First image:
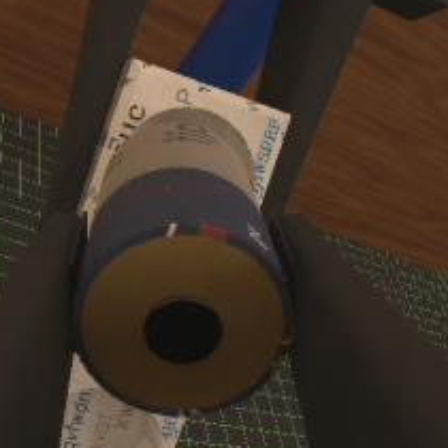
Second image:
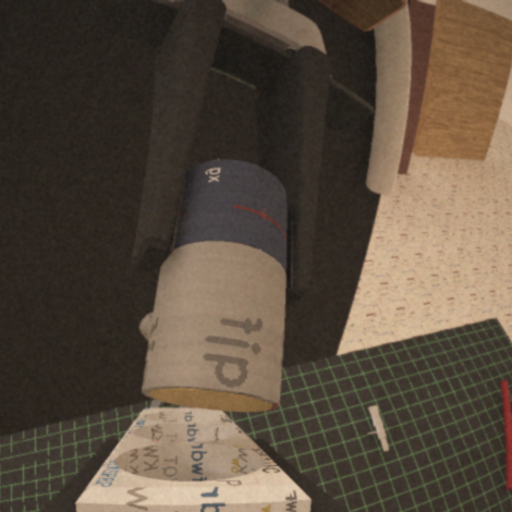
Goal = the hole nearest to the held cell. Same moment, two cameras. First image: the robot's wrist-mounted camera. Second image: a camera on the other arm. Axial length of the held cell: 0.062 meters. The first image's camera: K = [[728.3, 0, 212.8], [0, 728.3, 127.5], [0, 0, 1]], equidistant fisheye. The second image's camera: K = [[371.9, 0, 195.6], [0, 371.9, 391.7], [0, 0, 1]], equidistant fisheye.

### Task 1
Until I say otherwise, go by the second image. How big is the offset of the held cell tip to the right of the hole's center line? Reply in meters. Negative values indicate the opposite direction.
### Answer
+0.0047

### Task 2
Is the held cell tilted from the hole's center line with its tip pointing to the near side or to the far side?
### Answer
Near side

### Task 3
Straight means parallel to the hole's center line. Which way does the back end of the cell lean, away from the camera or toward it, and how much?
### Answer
Away from the camera, 14 degrees.

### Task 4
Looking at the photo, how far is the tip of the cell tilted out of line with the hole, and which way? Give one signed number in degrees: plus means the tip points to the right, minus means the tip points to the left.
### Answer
-6°

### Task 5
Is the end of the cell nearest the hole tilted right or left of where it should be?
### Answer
left

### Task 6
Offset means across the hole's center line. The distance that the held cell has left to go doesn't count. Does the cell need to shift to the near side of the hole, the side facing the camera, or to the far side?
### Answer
near

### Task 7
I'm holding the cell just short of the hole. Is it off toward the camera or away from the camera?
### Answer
It's off away from the camera.
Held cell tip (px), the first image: [175, 192]
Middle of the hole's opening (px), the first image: [186, 179]
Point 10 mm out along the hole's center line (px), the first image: [195, 185]
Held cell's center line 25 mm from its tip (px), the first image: [177, 235]
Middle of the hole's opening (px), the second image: [190, 458]
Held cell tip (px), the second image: [210, 402]
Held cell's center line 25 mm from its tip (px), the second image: [220, 305]
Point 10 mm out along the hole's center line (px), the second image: [190, 416]
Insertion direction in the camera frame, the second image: [0.00, 1.00, 0.07]
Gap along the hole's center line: 0.0132 m
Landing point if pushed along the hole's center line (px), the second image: [209, 455]
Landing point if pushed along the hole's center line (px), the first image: [163, 184]

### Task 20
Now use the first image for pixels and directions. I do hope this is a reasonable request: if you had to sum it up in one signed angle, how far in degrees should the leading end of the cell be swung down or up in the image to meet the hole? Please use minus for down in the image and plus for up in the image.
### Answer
-10°
